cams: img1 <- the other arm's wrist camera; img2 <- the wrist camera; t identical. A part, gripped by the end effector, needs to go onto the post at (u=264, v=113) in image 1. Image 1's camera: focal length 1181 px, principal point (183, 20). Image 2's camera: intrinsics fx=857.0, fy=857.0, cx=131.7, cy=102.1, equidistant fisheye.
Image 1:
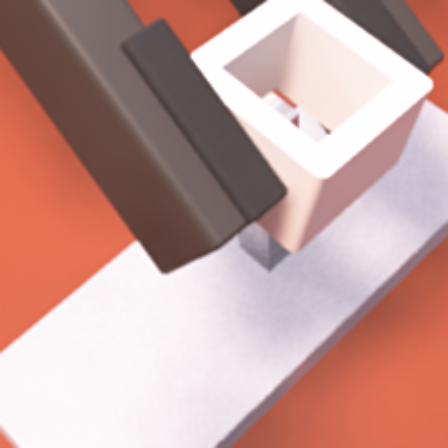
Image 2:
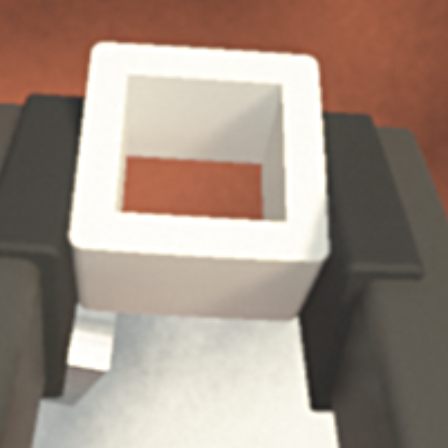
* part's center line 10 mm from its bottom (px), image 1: (296, 109)
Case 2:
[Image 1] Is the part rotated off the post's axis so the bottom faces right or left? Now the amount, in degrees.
12° left
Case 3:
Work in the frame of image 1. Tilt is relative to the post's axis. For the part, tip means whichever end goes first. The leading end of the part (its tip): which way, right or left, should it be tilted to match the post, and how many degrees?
Right, 12°
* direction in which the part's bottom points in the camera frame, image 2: [-0.01, 0.57, 0.82]
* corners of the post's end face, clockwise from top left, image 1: (230, 114), (264, 86), (299, 112), (265, 141)
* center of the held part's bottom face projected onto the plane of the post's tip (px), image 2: (170, 249)
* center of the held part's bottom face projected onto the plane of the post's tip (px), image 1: (283, 199)
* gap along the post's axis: 13 mm
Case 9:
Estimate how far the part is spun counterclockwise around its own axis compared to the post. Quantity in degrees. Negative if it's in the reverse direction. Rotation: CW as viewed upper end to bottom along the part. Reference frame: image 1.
3
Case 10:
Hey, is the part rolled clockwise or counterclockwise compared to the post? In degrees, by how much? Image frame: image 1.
3° counterclockwise
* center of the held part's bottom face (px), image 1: (283, 152)
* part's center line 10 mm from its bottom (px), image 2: (198, 180)
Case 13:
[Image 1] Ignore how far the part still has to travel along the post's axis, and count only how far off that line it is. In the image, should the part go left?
Yes
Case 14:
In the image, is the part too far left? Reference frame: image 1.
No
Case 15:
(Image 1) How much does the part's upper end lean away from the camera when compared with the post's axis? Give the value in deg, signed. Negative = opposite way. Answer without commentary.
3
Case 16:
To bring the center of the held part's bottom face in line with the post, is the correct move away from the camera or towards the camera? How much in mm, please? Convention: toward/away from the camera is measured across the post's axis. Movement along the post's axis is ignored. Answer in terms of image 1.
17 mm away
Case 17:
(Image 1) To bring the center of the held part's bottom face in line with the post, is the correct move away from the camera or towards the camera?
away
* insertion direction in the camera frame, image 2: [-0.17, 0.45, 0.88]
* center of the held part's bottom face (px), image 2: (192, 220)
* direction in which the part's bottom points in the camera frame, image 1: [-0.14, 0.69, 0.71]
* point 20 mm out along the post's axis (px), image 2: (103, 299)
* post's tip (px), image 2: (81, 335)
